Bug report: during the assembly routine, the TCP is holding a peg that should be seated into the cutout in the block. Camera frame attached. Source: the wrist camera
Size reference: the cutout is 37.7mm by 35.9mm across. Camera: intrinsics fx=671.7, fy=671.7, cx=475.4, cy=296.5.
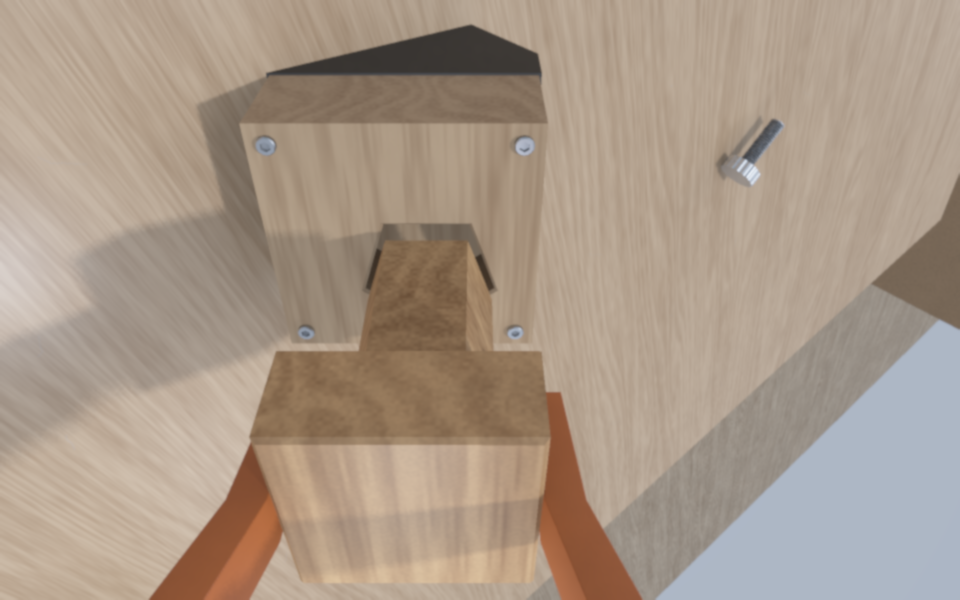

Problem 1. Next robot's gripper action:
It's lined up and straight, so push it straight in.
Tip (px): (429, 284)
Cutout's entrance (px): (428, 273)
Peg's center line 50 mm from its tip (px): (416, 428)
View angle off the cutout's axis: 38 degrees
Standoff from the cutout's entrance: 5.2 mm
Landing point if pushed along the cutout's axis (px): (430, 272)
